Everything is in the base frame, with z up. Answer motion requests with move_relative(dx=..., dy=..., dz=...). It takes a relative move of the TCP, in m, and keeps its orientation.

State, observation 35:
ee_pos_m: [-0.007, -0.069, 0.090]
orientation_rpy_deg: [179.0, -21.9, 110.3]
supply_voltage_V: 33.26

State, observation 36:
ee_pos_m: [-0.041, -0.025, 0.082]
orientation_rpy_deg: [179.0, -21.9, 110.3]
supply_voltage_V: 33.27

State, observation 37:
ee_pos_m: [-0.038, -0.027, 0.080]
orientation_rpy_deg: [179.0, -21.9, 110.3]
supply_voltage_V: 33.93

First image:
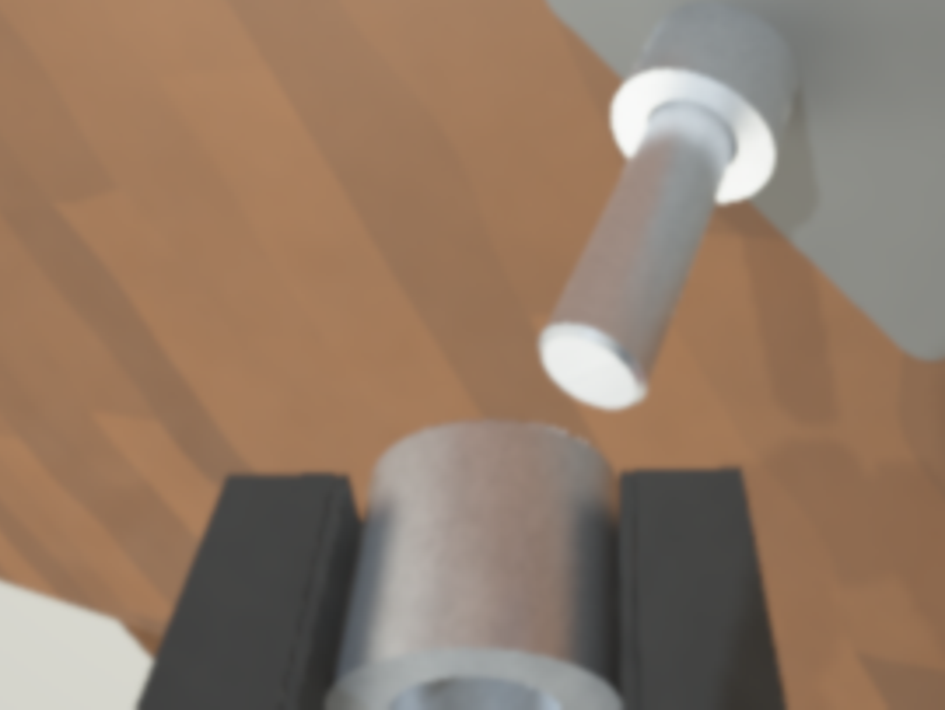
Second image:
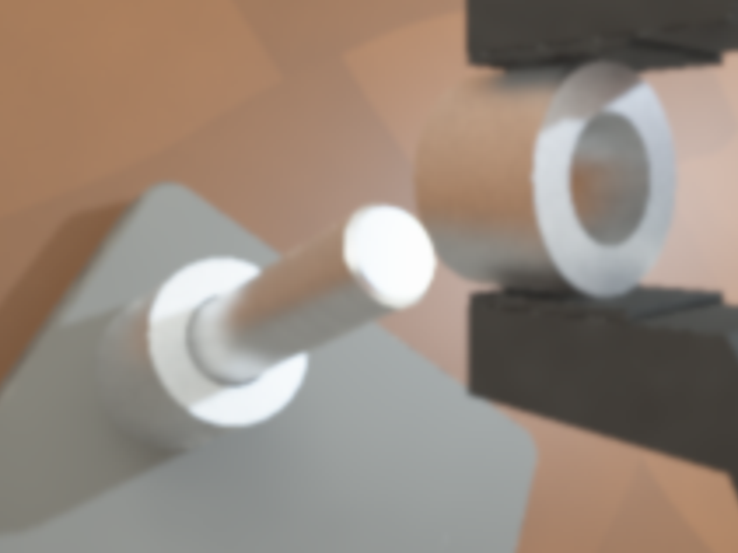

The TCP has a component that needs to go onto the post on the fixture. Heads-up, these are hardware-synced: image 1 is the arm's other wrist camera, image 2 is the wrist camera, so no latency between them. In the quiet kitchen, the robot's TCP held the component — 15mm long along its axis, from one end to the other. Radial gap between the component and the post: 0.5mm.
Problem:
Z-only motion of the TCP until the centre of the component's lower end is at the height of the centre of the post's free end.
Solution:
move_relative(dx=0.000, dy=0.000, dz=-0.014)
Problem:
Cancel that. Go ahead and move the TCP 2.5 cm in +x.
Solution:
move_relative(dx=0.025, dy=0.000, dz=0.000)
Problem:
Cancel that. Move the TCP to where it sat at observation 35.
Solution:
move_relative(dx=0.031, dy=-0.042, dz=0.010)
